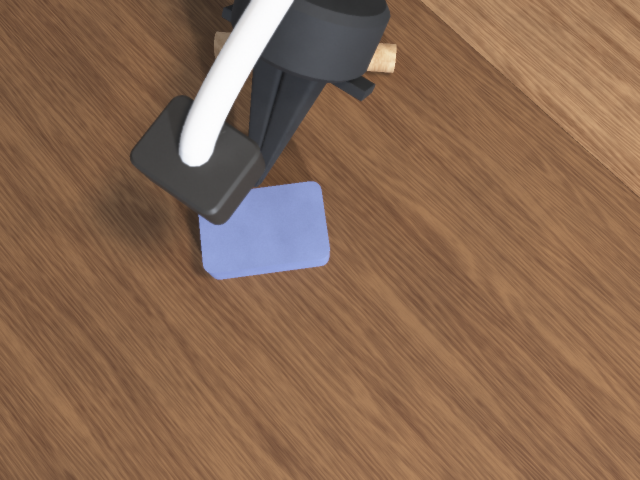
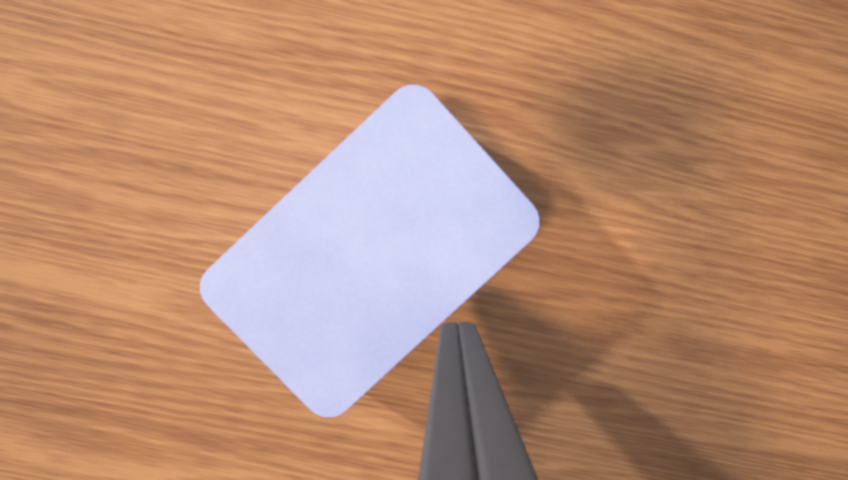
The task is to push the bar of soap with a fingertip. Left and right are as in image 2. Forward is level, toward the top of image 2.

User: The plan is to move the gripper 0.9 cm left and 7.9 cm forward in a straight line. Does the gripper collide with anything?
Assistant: Yes.
